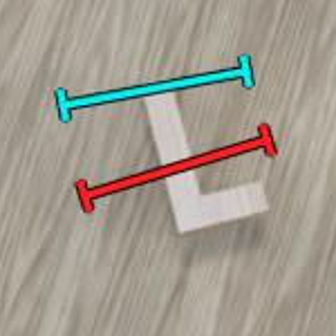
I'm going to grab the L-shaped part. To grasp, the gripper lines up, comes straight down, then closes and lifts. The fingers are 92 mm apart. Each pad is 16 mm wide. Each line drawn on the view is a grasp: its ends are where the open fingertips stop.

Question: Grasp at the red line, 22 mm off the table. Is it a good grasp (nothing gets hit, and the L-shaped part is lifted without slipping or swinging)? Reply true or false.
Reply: true
